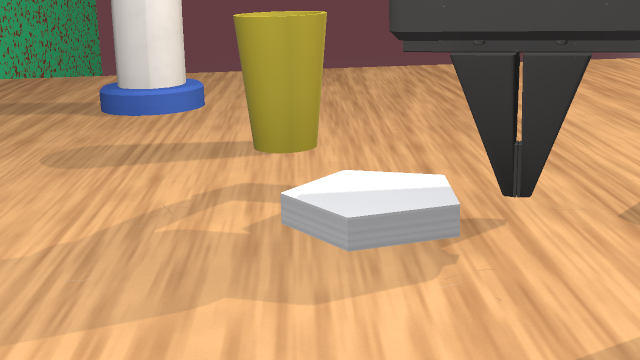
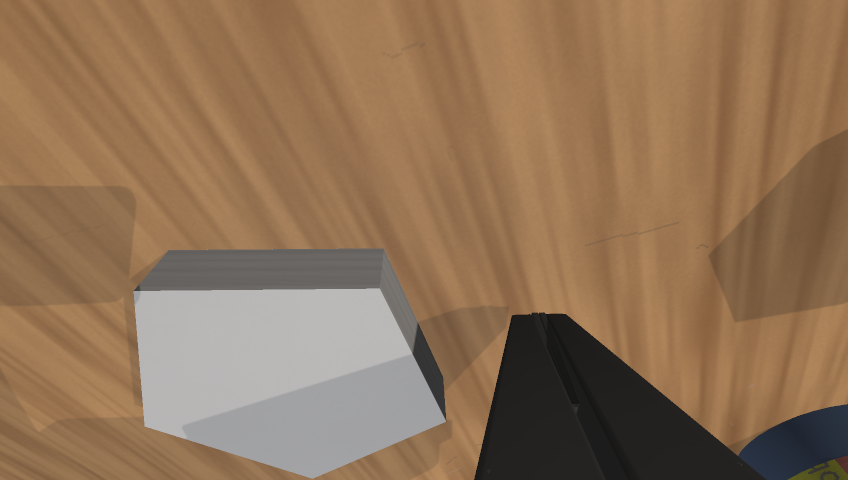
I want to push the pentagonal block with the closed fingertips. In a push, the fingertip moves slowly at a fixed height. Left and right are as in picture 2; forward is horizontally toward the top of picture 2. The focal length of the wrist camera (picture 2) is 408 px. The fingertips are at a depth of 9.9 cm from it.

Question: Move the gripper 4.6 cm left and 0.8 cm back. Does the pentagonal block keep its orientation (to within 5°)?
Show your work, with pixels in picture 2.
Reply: The push goes from [535, 323] to [347, 349].
In picture 2, it goes mostly left.
The center of mass is at [294, 370]. Projected to the push's height, it's at [291, 380].
The push's line passes above the center of mass.
Pushing left, above the center of mass, turns it counterclockwise.
Answer: No
